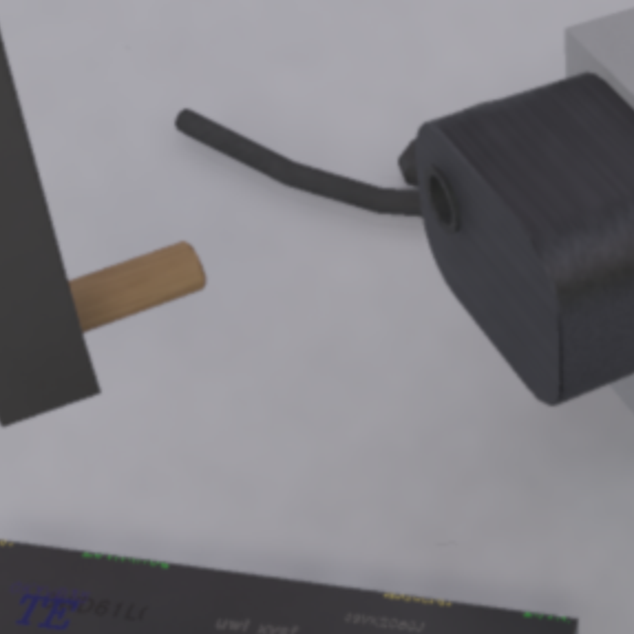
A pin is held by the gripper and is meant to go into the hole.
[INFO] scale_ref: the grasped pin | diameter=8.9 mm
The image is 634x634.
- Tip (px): [197, 263]
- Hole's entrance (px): [439, 200]
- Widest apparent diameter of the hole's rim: 53 px
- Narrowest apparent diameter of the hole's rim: 16 px
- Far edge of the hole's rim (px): [431, 203]
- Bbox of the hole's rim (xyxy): [427, 176, 451, 225]
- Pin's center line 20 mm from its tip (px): [81, 304]
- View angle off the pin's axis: 80°
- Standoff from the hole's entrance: 44 mm
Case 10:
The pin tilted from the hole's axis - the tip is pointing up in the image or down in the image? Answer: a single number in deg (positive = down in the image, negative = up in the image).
-1
